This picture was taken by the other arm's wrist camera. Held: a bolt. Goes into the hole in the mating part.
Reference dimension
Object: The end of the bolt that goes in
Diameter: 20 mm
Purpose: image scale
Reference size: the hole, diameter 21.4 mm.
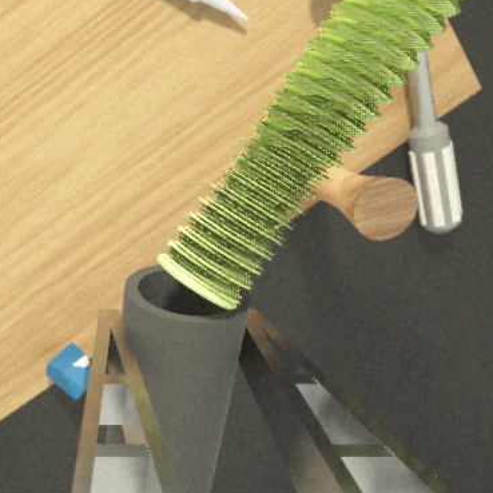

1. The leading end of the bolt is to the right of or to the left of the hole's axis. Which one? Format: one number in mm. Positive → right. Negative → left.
1
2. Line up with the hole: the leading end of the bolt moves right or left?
left
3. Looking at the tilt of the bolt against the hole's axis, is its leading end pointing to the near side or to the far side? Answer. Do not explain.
near side
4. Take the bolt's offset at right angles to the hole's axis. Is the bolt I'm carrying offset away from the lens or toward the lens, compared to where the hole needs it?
It's offset toward the lens.
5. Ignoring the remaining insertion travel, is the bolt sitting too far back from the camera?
No.
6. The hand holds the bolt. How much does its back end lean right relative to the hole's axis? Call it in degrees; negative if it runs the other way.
26
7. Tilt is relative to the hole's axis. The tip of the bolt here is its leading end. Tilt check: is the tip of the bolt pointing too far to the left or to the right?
left
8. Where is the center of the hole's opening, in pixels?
[186, 291]
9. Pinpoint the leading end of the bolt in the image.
[194, 284]
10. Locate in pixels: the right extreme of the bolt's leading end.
[230, 308]
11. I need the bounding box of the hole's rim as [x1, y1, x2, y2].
[137, 269, 236, 315]
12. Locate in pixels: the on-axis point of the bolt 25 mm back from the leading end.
[267, 183]
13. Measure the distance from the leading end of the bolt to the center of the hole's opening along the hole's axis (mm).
5
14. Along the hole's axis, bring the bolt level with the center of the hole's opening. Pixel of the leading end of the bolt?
[190, 304]
